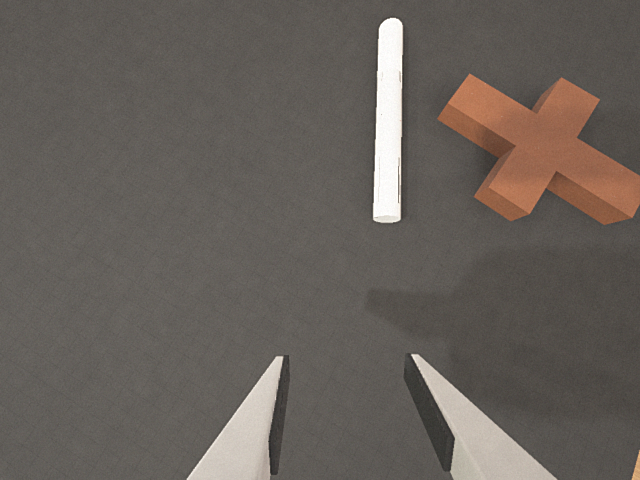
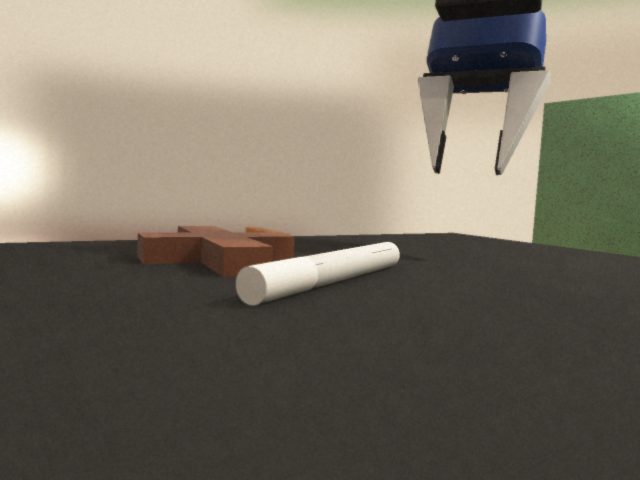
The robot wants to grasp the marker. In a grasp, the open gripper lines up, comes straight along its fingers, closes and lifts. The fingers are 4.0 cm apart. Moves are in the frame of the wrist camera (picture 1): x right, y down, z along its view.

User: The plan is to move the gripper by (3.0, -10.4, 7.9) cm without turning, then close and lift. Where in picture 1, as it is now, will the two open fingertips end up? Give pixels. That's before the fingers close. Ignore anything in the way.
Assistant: (350, 146) and (413, 145)

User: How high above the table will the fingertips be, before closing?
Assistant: 0.9 cm

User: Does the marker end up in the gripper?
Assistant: Yes

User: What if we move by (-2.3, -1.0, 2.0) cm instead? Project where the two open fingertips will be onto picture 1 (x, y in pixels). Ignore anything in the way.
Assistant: (241, 320) and (335, 319)

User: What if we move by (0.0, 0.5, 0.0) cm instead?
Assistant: (289, 380) and (404, 378)
